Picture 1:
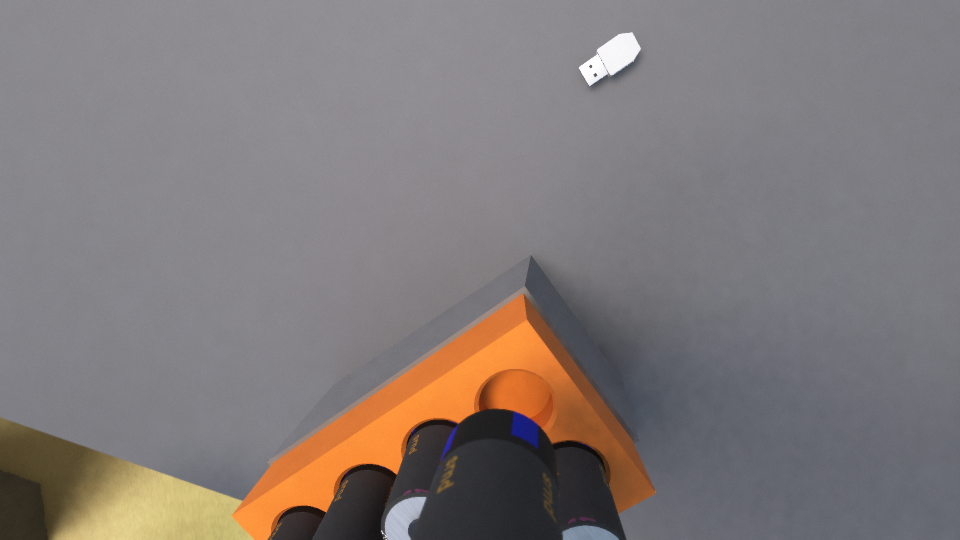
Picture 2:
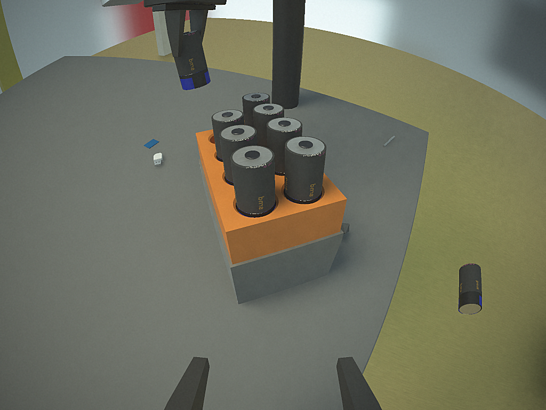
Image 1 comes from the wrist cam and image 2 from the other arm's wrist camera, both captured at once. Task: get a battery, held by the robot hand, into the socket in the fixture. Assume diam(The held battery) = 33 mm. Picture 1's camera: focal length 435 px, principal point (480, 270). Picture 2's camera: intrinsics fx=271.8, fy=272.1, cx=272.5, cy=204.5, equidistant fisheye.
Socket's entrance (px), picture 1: (515, 407)
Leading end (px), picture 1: (499, 460)
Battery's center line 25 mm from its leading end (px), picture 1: (491, 520)
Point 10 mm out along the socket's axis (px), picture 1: (516, 419)
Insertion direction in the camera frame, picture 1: [0.06, -0.23, 0.97]
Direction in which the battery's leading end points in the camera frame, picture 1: [0.12, -0.14, 0.98]
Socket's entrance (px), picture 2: (223, 136)
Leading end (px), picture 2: (196, 84)
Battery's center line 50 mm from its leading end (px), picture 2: (186, 43)
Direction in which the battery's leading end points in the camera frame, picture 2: [0.13, 0.72, 0.68]
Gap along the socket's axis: 68.8 mm
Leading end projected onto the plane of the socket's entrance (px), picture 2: (204, 137)
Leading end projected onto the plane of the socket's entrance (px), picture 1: (502, 359)

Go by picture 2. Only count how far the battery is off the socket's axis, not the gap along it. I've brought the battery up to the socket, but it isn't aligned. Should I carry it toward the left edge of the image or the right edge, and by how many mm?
The right edge, 23.5 mm

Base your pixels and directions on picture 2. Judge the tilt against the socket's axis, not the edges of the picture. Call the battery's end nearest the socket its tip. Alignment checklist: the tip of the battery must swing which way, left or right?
left

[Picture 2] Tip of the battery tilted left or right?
Right

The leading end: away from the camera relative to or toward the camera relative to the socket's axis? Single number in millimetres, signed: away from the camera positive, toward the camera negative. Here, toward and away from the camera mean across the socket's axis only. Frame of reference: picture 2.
6.1

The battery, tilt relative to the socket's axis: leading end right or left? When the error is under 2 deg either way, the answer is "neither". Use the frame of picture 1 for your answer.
Right

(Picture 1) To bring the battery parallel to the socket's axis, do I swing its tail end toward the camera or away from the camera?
Away

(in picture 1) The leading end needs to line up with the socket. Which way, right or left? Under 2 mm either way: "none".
Right
